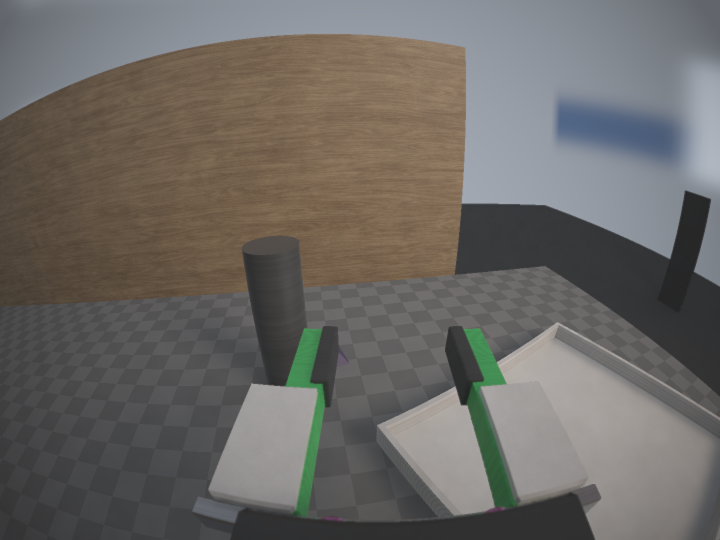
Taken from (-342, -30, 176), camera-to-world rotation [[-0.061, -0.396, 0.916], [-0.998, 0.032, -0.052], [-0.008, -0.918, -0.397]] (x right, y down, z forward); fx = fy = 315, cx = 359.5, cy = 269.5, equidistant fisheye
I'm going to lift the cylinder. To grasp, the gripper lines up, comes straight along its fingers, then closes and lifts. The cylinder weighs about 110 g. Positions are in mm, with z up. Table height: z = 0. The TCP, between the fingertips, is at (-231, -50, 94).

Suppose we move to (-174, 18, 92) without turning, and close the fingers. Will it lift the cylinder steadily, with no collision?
No.

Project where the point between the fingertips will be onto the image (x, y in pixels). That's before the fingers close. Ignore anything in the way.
(265, 290)
